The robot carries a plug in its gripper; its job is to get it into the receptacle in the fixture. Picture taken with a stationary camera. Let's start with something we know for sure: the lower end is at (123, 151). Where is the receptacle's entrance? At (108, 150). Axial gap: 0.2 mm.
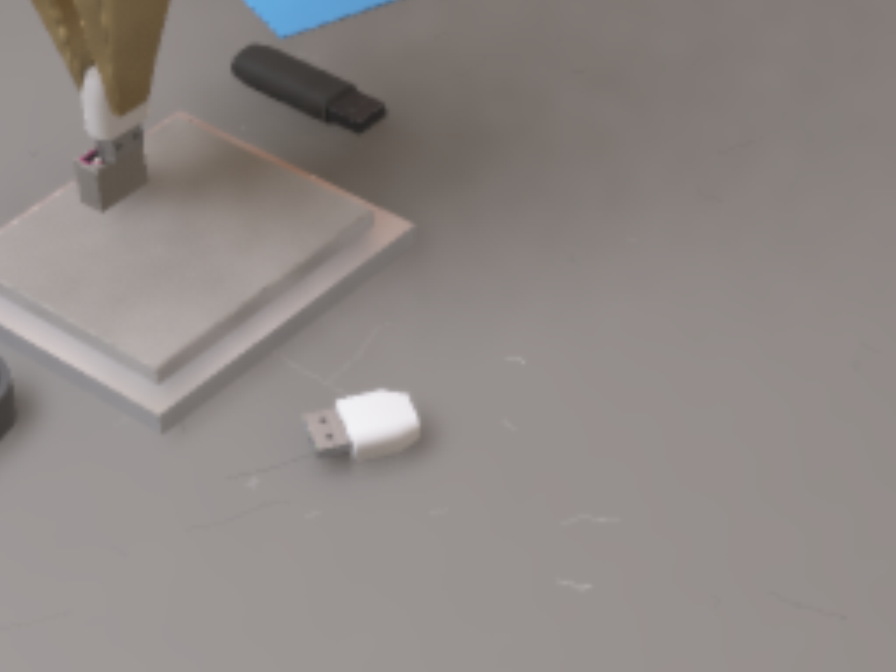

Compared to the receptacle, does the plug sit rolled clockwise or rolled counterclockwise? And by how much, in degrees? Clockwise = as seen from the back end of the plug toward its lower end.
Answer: clockwise, 3.4°
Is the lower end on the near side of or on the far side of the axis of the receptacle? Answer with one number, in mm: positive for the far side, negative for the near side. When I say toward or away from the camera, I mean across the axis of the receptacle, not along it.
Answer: -2
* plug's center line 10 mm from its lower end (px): (118, 120)
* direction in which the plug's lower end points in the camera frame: [0.05, 0.67, 0.74]
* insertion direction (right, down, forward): [0.05, 0.67, 0.74]
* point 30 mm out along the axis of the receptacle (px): (92, 53)
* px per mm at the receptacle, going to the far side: 2.1
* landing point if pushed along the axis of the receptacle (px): (123, 152)
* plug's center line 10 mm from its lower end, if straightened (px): (118, 119)
